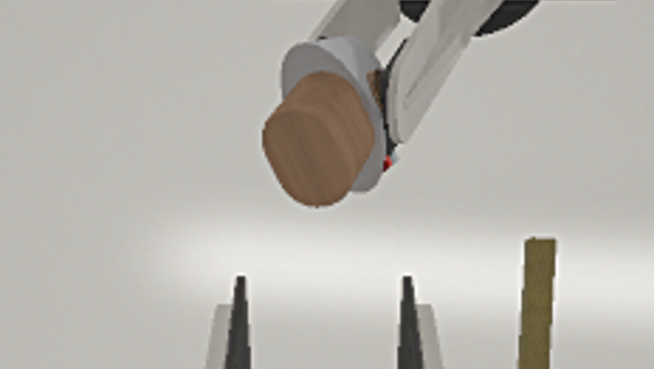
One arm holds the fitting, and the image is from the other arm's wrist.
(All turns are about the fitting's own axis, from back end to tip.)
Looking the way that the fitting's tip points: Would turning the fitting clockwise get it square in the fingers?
No
